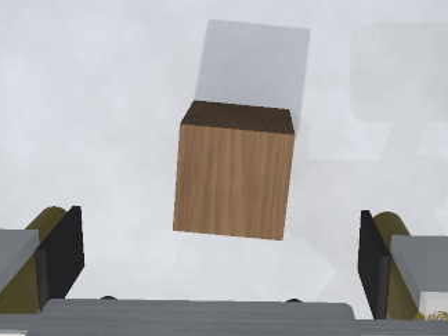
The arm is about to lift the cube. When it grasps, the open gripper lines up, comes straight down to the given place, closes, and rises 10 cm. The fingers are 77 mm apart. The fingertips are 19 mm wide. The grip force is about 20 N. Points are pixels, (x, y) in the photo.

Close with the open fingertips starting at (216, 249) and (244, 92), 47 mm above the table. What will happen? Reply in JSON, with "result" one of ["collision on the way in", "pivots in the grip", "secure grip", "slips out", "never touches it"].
{"result": "secure grip"}
